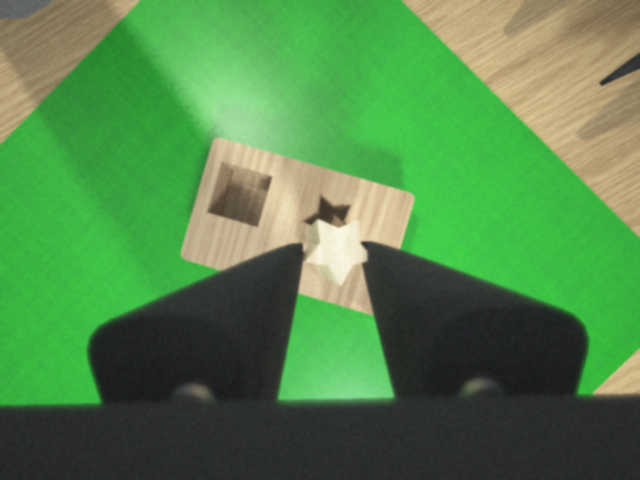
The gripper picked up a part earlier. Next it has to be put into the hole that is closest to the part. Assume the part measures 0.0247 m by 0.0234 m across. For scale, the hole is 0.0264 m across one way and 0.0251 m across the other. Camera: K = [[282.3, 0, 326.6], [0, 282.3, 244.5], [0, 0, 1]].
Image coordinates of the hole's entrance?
[329, 220]
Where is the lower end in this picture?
[321, 250]
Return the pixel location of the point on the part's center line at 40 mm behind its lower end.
[338, 249]
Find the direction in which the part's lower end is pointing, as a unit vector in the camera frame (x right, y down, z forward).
[-0.17, 0.03, 0.98]
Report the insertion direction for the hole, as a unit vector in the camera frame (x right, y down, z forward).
[0.02, -0.01, 1.00]
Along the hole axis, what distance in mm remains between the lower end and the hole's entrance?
Hard to tell from nearly end-on: probably 3 to 18 mm. A look from the side would settle it.
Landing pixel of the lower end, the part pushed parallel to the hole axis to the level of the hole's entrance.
[321, 250]
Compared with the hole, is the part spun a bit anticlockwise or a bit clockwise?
anticlockwise
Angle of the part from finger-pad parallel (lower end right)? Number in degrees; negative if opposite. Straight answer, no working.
-11
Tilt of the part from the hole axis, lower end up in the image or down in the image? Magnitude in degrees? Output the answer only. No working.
Down, 2 degrees
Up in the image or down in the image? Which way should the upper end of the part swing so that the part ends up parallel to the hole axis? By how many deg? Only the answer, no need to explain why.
Down, 2 degrees
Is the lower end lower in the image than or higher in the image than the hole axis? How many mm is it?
Lower, 15 mm
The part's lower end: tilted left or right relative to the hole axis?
Left
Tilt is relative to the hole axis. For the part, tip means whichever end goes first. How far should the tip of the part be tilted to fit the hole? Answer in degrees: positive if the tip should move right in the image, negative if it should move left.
+11°
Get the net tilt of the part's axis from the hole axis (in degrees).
11 degrees
